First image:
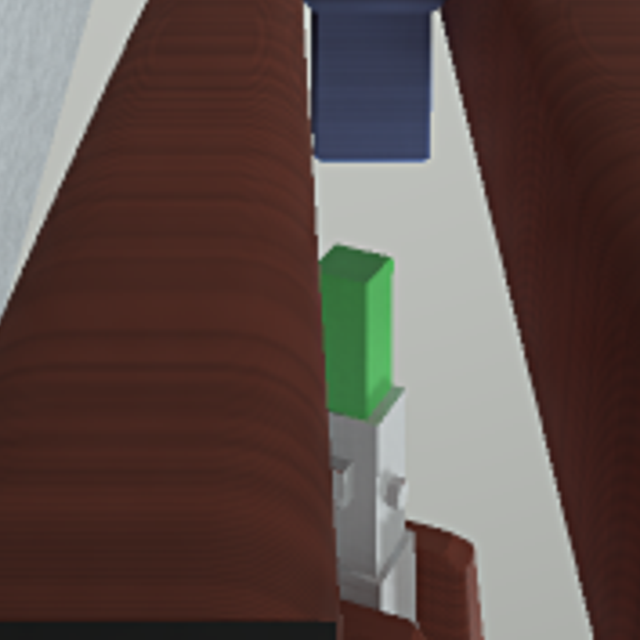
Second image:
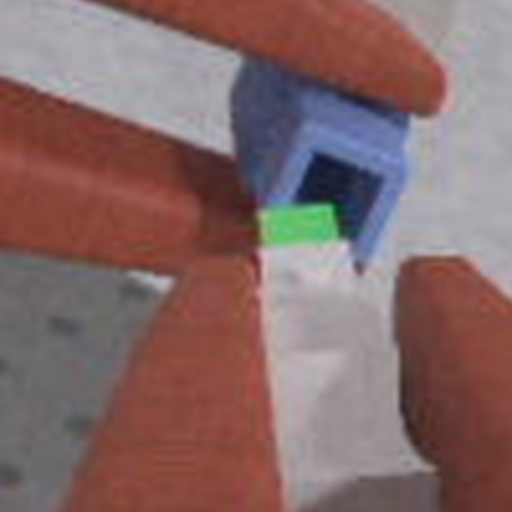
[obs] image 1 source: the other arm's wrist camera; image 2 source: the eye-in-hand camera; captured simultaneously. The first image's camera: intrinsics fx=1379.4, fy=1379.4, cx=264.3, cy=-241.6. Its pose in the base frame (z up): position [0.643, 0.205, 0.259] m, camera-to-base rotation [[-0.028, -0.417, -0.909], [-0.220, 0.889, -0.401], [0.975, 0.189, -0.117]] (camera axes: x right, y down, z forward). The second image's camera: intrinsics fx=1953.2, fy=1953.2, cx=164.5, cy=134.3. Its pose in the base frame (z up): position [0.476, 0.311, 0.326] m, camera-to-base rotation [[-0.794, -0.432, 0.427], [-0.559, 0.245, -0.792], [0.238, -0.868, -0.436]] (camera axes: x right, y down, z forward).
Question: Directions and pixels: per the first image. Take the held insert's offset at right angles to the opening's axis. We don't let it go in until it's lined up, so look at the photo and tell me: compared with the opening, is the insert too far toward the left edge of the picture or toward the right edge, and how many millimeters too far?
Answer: Toward the left edge, 1 mm
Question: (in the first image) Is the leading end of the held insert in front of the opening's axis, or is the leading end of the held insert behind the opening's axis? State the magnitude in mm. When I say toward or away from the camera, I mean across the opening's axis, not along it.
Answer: In front, 3 mm
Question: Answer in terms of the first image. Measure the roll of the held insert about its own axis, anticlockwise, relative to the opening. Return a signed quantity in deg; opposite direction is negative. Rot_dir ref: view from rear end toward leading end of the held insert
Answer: +28
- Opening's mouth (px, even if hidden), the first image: (368,141)
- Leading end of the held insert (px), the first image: (350,263)
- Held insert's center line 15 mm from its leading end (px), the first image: (349,436)
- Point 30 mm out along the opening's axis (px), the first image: (365,481)
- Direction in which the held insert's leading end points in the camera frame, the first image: [0.00, -0.99, -0.12]
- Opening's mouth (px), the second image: (335,197)
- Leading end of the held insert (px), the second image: (297,240)
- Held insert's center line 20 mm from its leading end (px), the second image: (316,346)
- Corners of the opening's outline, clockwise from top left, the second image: (314,149), (386,177), (355,245), (284,217)
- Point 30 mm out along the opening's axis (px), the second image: (372,348)
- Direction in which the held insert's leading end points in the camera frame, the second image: [0.01, -0.28, 0.96]
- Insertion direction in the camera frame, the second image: [0.01, -0.28, 0.96]
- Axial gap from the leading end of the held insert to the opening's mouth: 9 mm
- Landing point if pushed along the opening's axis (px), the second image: (290,201)
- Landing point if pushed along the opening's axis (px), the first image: (351,156)
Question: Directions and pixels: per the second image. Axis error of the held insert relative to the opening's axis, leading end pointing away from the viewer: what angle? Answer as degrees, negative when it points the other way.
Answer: 0
